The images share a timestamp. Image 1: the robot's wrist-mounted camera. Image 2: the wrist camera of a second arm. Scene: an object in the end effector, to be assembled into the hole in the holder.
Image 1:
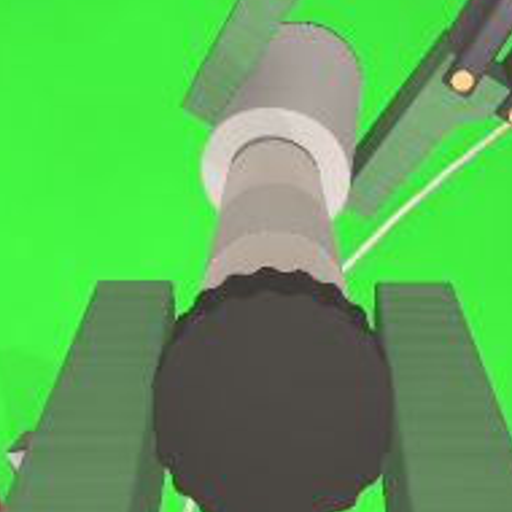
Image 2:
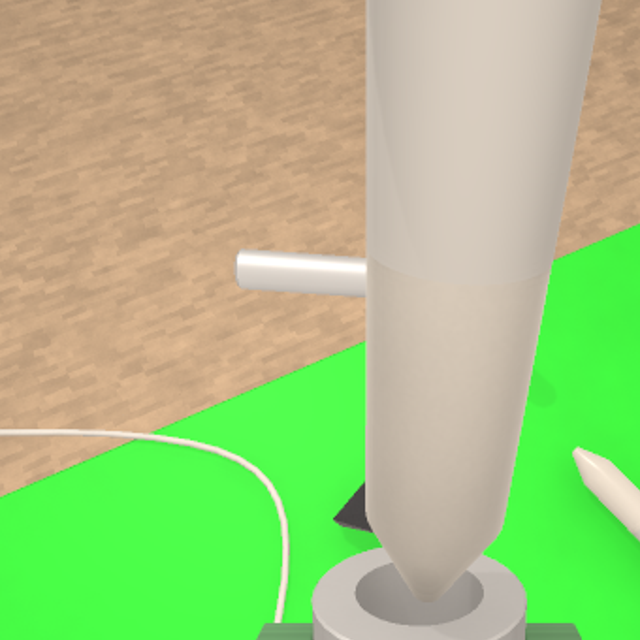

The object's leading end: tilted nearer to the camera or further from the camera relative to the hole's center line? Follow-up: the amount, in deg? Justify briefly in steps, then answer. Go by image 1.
Leading end at (273, 169)
50 mm back along its center line: (273, 235)
If it were straight, that would be at (231, 324)
The difference has a component of 84.7 px nearer to the camera
At about 4.85 px/mm, that's 84.7 / 4.85 = 17.5 mm
Its back end leans asin(17.5 / 50) = 20° that way, so its leading end points further from the camera
=> further, 20 deg
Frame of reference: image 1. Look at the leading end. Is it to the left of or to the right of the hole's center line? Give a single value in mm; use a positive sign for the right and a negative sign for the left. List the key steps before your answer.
Leading end at (273, 169), hole at (274, 176)
Gap along the axis ≈ 1.0 mm
Pushed straight in, it lands at (273, 167)
Its miss has a component of 2.6 px to the left
Scale that way ≈ 4.49 px/mm
Offset = 2.6 / 4.49 = 0.6 mm
=> -0.6
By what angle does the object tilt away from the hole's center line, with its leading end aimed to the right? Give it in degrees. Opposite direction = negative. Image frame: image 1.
-3
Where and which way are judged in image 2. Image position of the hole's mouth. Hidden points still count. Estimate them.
(419, 589)
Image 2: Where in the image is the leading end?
(427, 590)
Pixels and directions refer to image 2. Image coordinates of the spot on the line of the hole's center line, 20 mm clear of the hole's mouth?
(419, 470)
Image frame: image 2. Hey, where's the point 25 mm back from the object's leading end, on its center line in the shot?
(439, 466)
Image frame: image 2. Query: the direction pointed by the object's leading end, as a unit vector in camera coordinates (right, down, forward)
[-0.06, 0.81, 0.59]
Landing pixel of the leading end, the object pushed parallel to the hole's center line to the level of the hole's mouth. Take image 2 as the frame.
(427, 595)
